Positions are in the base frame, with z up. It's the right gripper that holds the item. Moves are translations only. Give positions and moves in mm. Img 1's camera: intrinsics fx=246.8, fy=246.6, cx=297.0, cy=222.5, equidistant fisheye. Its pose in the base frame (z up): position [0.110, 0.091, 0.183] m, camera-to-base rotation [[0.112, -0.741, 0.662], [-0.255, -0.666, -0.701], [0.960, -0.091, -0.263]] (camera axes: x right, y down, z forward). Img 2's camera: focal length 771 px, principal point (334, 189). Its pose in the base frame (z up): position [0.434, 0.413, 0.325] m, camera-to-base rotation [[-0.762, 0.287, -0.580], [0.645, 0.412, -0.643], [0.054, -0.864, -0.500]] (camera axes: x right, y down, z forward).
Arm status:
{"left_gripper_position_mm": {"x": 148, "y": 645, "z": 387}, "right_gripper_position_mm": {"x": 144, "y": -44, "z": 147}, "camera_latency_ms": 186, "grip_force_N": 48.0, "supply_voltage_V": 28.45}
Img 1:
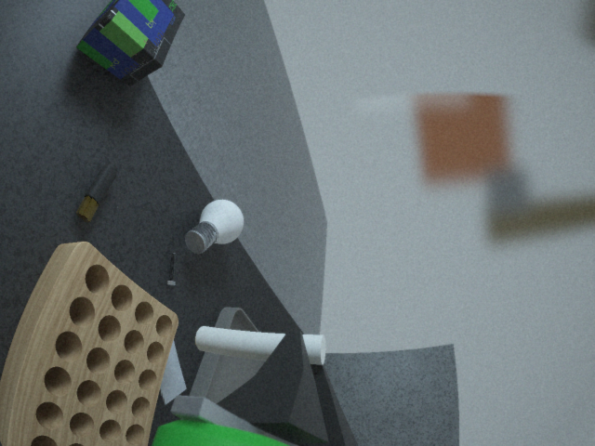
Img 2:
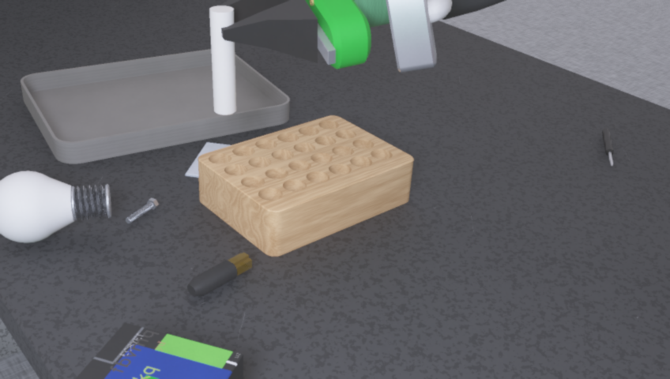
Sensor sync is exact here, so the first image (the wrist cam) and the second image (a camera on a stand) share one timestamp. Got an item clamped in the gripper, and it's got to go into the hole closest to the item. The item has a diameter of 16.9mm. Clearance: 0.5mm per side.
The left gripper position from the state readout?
{"x": 148, "y": 645, "z": 387}
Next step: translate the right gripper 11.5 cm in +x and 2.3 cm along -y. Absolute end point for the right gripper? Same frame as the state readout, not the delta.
{"x": 259, "y": -67, "z": 147}
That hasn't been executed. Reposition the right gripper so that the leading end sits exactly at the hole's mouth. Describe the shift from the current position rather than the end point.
{"x": 4, "y": -3, "z": -41}
